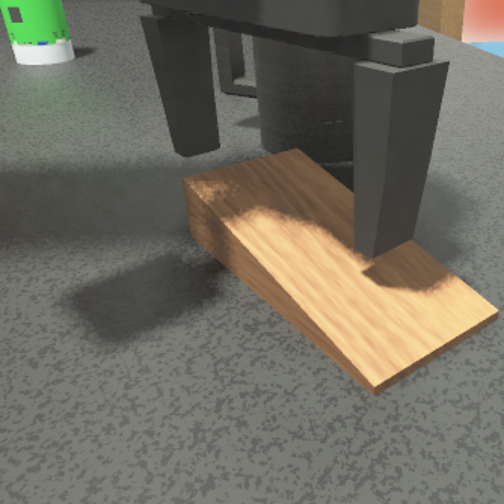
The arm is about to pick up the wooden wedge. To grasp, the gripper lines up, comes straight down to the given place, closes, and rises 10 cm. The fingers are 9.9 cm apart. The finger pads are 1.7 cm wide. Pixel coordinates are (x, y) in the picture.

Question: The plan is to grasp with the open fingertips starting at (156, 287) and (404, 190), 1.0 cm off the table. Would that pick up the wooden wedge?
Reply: Yes
